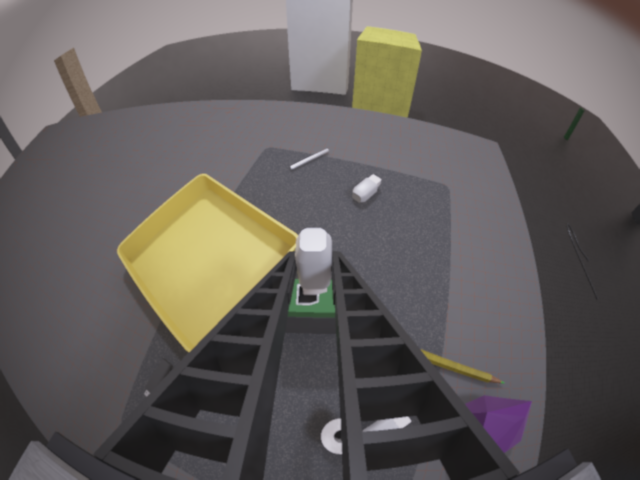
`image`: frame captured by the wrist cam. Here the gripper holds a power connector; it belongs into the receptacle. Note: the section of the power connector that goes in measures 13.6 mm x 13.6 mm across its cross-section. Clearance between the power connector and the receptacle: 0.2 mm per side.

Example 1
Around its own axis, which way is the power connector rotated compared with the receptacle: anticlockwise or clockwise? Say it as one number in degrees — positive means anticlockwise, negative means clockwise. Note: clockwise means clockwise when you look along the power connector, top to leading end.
+1
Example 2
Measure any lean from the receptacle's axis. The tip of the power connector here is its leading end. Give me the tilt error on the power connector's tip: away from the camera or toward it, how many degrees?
Toward the camera, 6°
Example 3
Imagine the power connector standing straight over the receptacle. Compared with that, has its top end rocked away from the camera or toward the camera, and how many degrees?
Away from the camera, 6 degrees.
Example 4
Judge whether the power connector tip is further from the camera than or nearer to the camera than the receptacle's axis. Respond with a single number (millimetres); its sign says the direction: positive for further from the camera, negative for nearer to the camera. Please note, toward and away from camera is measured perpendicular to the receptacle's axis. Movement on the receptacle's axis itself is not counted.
-7
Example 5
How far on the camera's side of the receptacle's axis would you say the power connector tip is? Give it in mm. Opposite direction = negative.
+7
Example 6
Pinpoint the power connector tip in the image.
(315, 284)
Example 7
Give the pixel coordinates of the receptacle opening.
(307, 294)
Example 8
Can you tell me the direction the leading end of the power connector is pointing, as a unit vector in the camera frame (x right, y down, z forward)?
[0.00, 0.65, 0.76]
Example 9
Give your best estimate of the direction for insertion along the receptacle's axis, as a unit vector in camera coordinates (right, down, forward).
[0.00, 0.56, 0.83]
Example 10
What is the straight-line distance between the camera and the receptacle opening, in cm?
19.2 cm
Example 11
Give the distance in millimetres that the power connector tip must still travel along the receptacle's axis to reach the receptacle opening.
33 mm
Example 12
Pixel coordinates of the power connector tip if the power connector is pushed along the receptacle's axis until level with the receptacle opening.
(316, 302)
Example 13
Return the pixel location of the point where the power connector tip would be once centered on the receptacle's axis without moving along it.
(305, 275)
